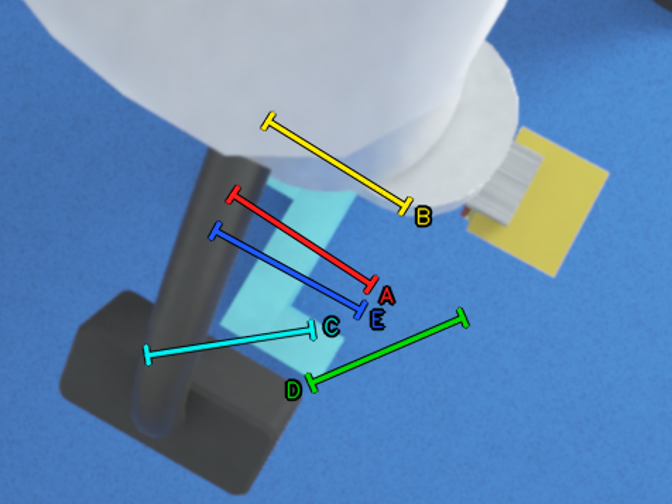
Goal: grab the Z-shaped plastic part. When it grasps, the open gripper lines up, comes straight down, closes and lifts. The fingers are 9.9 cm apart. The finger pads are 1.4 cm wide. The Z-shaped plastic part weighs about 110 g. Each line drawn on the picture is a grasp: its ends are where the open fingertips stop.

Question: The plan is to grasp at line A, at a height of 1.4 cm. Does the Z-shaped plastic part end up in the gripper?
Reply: Yes.
